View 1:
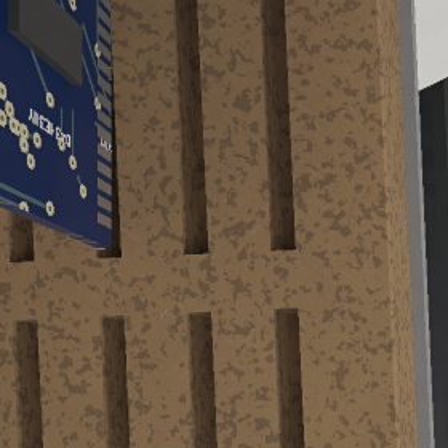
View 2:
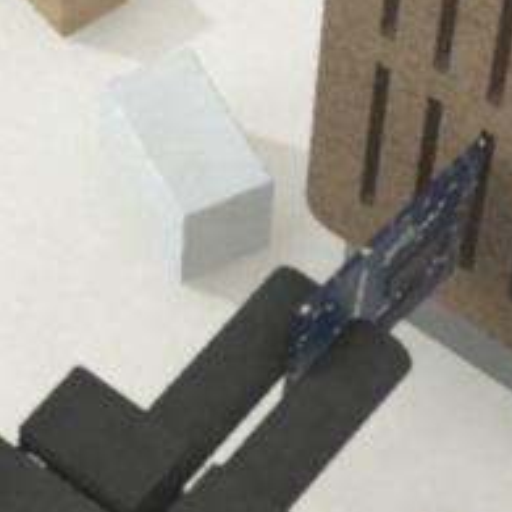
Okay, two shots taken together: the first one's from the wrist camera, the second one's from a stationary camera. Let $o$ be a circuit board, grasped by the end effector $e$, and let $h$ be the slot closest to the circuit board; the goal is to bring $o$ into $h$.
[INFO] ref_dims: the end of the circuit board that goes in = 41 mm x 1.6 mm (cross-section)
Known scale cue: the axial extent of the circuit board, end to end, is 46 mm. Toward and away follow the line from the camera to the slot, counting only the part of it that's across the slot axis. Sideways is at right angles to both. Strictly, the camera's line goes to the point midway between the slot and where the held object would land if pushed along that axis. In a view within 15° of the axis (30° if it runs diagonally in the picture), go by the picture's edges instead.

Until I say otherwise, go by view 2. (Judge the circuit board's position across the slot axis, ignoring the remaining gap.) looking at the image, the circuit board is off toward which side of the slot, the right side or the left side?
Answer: the left side

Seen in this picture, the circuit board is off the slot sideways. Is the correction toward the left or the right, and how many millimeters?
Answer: Toward the right, 1 mm

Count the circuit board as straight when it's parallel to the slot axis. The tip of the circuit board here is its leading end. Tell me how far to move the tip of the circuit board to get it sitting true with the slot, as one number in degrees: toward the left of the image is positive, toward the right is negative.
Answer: 4°

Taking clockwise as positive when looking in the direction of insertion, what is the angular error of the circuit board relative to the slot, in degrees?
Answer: 3°
